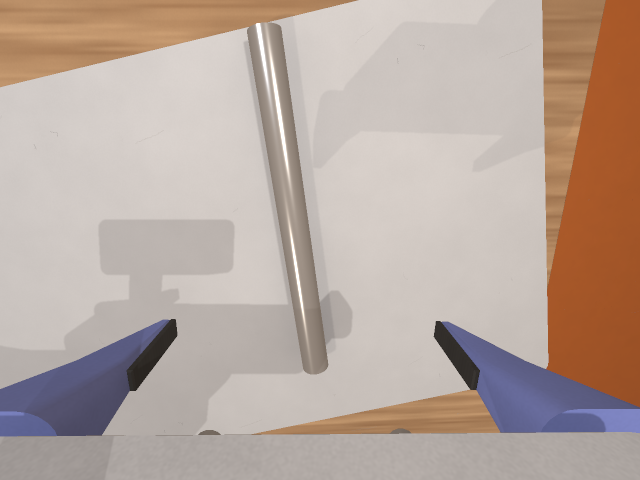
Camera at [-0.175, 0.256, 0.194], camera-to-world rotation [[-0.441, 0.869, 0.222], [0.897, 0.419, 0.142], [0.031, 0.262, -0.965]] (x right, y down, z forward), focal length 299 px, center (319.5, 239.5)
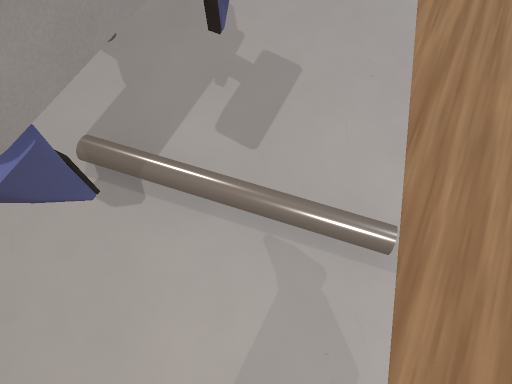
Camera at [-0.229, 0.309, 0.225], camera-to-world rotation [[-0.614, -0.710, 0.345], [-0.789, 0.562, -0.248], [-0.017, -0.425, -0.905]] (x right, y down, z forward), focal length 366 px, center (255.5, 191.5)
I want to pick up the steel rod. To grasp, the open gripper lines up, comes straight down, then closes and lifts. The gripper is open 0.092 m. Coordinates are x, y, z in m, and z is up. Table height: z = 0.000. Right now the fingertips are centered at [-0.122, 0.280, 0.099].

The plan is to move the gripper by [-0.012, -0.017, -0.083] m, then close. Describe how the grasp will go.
It slips out of the fingers as they lift.
